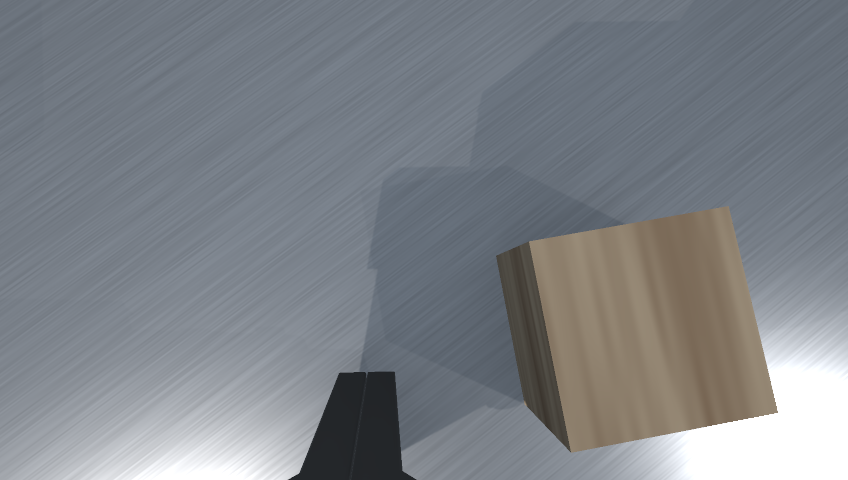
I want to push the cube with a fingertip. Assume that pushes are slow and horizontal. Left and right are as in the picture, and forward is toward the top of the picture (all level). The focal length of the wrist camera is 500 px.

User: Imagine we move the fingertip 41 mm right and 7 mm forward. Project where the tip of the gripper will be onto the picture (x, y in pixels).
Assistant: (570, 380)

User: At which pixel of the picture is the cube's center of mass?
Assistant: (611, 319)

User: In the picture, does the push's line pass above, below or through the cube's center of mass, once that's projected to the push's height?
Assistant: Below it

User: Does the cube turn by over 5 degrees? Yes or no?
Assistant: Yes
